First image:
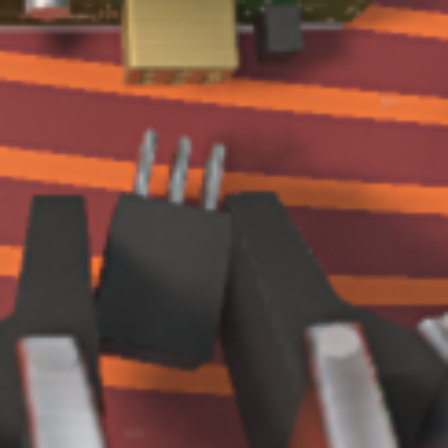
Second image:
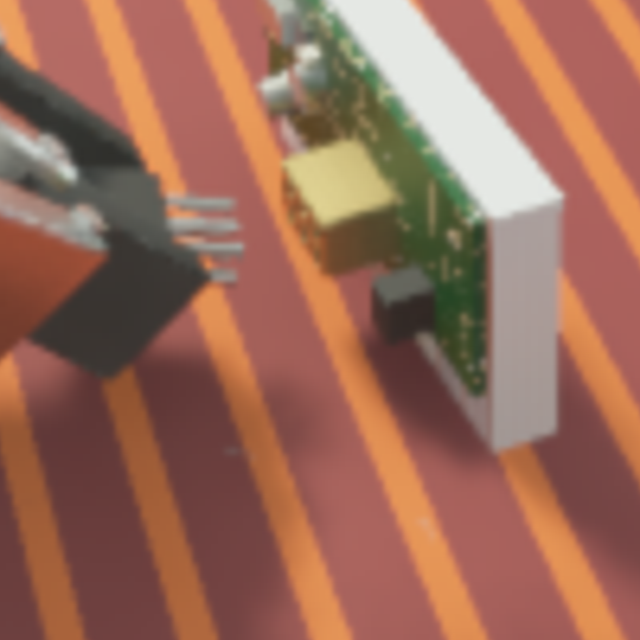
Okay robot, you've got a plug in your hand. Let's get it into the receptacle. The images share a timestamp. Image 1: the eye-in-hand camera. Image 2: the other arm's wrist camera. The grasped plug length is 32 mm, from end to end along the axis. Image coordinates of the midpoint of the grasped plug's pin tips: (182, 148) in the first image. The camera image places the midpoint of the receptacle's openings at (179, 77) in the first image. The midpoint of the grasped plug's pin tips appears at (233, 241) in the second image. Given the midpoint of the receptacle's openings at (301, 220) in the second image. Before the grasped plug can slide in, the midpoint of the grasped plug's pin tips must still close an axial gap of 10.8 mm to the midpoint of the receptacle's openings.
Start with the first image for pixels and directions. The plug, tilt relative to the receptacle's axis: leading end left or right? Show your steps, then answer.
Leading end at (182, 148)
30 mm back along its center line: (147, 344)
If it were straight, that would be at (186, 349)
The difference has a component of 37.9 px left
At about 7.18 px/mm, that's 37.9 / 7.18 = 5.3 mm
Its tail end leans asin(5.3 / 30) = 10° that way, so its leading end points right
Answer: right

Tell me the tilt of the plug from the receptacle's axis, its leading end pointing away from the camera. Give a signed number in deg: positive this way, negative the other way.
18

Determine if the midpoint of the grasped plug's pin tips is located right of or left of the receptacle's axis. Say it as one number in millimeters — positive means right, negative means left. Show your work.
Leading end at (182, 148), receptacle at (179, 77)
Gap along the axis ≈ 10.8 mm
Pushed straight in, it lands at (179, 77)
Its miss has a component of 0.0 px right
Scale that way ≈ 6.57 px/mm
Offset = 0.0 / 6.57 = 0.0 mm
Answer: 0.0
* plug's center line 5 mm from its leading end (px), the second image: (199, 239)
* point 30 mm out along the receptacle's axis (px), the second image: (109, 280)
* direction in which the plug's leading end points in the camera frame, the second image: [0.97, 0.07, 0.22]
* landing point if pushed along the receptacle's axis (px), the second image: (301, 220)
